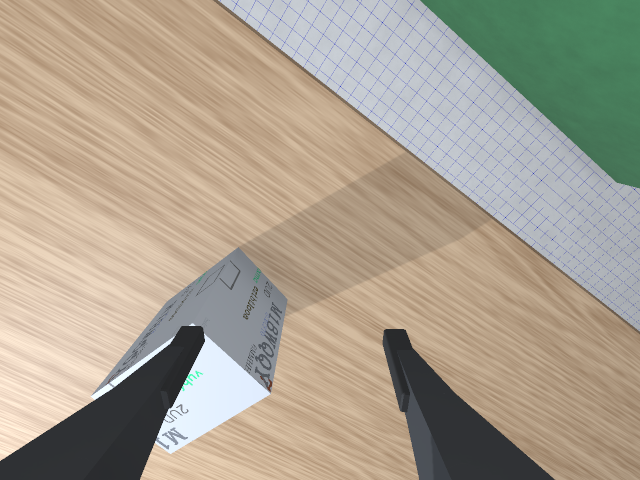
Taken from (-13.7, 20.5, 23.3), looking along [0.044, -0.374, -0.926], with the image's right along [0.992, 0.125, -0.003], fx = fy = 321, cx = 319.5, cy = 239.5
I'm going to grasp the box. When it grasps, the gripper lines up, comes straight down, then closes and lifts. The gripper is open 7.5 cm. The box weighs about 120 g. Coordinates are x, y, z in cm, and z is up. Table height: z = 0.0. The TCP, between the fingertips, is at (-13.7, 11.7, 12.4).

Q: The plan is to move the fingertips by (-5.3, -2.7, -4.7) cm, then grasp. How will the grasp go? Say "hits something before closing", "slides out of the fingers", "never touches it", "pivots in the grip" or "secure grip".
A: slides out of the fingers

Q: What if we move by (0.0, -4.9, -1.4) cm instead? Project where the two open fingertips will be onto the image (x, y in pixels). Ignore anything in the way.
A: (214, 392) and (359, 394)

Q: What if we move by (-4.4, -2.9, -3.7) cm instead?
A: (148, 323) and (282, 326)

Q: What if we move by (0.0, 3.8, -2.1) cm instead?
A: (220, 232) and (391, 235)

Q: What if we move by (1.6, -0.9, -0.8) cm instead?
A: (246, 343) and (410, 345)
